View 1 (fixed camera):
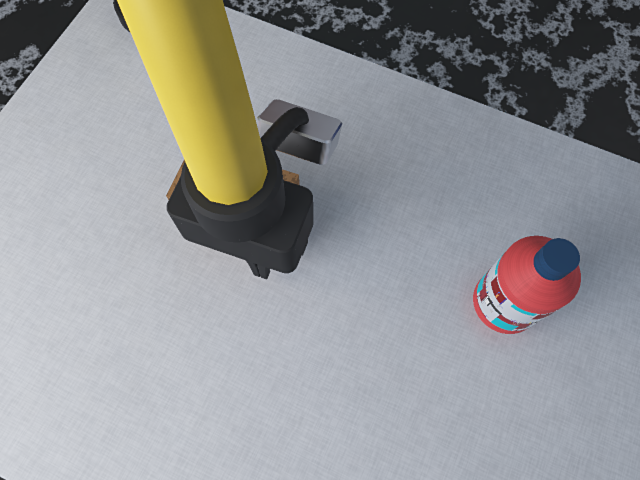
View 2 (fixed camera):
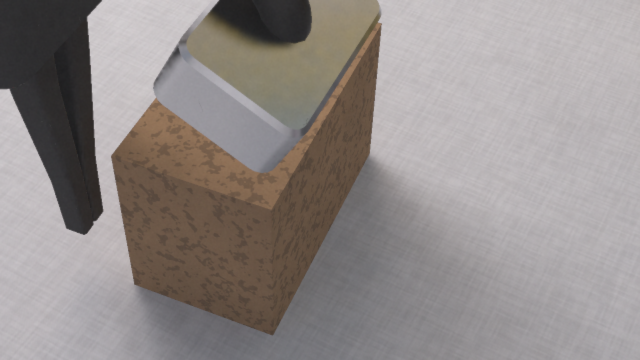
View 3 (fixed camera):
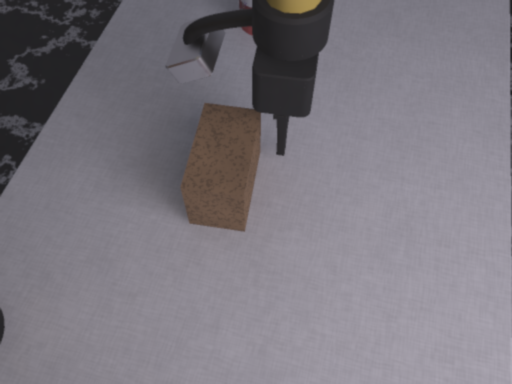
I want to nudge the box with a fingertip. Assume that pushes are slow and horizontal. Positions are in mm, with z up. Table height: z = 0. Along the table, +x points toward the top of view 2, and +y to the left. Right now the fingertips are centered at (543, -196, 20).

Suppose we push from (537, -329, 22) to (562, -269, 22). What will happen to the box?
It slides along with almost no turn.
